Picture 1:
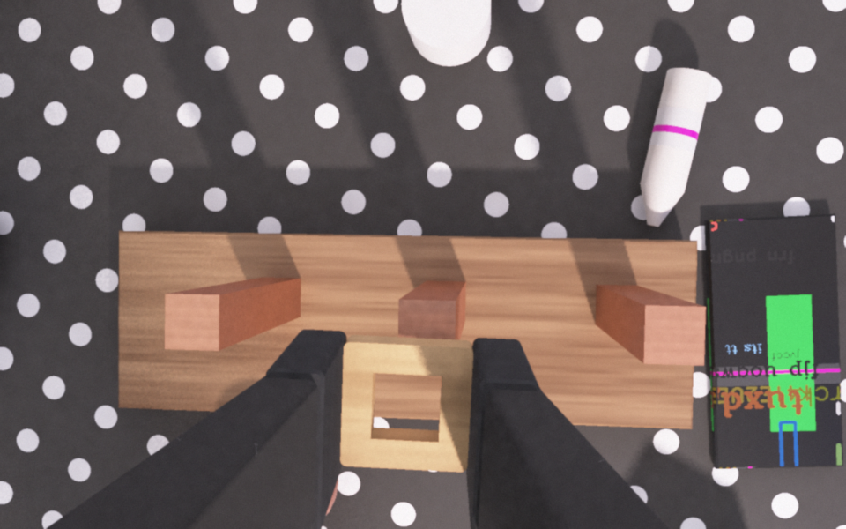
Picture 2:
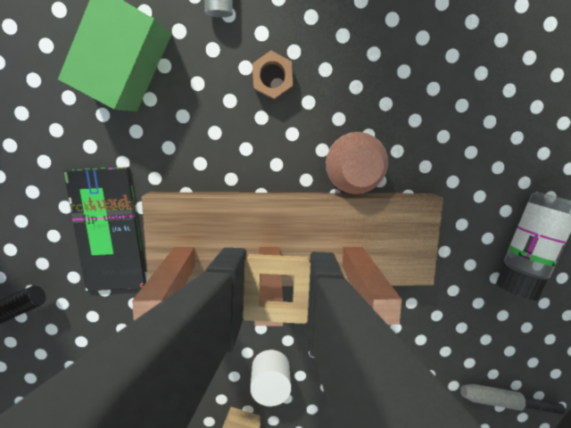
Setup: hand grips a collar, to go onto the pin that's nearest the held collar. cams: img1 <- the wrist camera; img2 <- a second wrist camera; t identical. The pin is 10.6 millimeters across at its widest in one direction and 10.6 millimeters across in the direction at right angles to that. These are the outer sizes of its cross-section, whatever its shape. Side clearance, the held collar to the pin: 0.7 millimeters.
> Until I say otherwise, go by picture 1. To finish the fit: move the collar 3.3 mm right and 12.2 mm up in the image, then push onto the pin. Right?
No. Swing the collar's rear end 3.5° left and 5.8° up in the image, pivoting on its leading end. Then make that move, and guide it straight on.
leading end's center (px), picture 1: [407, 397]
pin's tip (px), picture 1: [426, 328]
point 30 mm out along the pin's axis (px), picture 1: [409, 353]
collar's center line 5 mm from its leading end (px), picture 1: [406, 406]
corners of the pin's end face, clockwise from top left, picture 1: [398, 299], [455, 300], [454, 358], [397, 356]
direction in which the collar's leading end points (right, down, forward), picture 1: [0.02, -0.13, 0.99]
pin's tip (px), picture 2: [268, 313]
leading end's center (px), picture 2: [277, 285]
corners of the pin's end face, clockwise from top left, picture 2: [254, 300], [282, 299], [282, 325], [254, 325]
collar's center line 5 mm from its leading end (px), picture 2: [276, 290]
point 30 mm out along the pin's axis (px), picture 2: [268, 361]
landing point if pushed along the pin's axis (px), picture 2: [277, 282]
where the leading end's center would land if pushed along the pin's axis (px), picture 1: [409, 394]

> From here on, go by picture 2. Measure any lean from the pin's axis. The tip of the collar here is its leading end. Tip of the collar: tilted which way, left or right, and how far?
3.5° to the right

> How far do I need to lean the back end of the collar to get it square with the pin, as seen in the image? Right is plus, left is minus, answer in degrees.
3.5°
